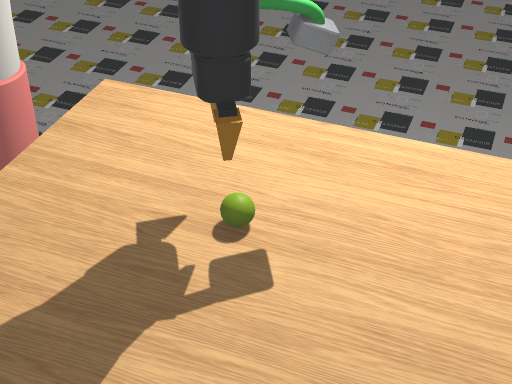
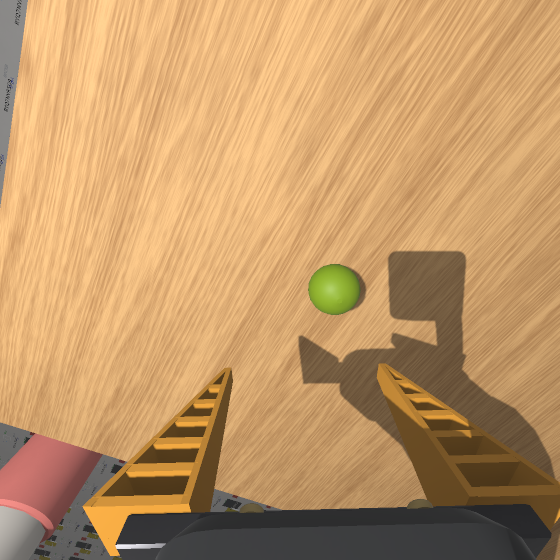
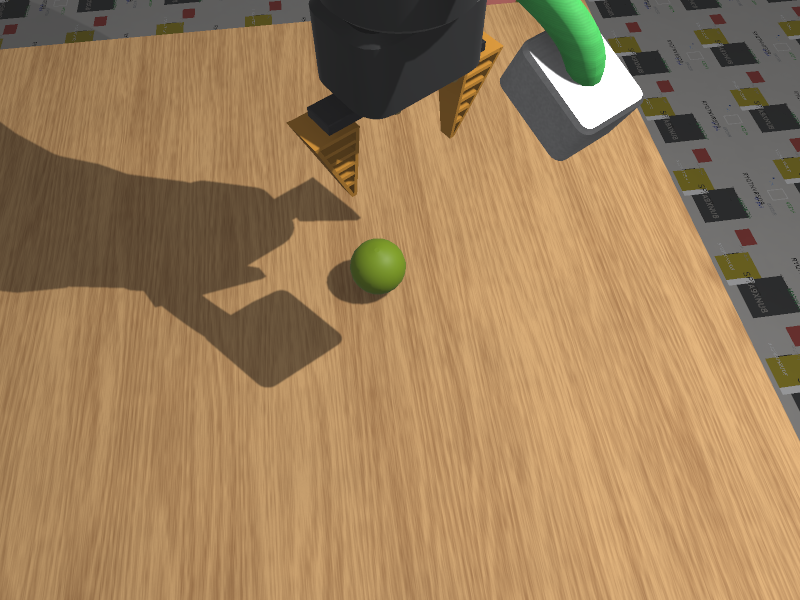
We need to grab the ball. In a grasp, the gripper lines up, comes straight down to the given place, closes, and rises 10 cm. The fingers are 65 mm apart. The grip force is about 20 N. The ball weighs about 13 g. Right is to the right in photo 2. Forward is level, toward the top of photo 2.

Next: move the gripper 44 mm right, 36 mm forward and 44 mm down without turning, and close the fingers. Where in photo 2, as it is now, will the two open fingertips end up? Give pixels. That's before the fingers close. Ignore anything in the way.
(319, 265) and (435, 262)

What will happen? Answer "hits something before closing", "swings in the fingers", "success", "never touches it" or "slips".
never touches it
